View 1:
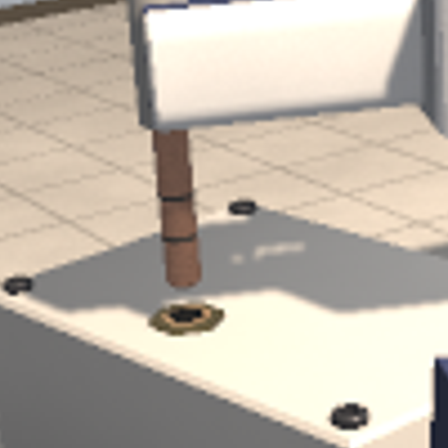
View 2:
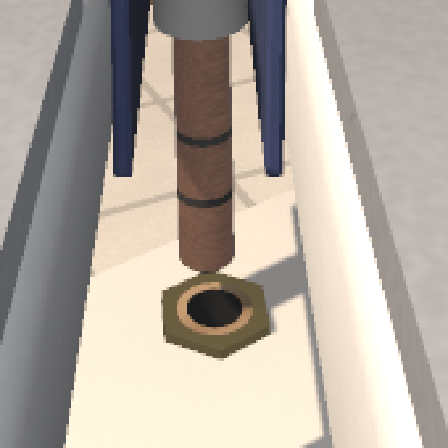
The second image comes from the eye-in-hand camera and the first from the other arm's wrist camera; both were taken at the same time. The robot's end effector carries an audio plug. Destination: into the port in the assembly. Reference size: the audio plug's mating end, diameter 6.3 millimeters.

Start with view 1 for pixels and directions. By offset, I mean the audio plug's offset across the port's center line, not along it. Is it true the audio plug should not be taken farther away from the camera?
No
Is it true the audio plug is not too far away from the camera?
Yes
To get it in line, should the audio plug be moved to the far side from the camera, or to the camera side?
To the far side from the camera, 0.9 mm.
